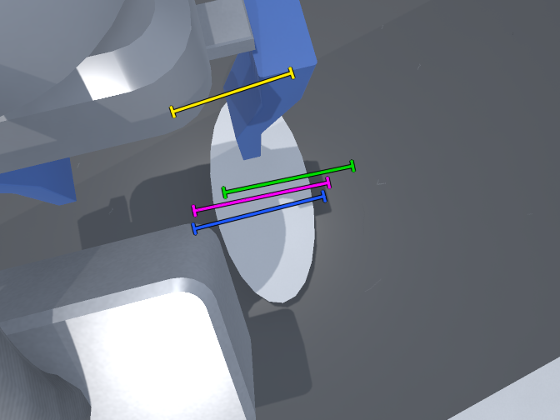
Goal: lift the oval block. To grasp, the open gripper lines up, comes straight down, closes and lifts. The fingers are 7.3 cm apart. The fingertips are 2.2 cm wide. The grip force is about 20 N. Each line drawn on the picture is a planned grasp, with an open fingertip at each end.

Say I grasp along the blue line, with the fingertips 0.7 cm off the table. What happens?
It's held firmly, and lifts cleanly.
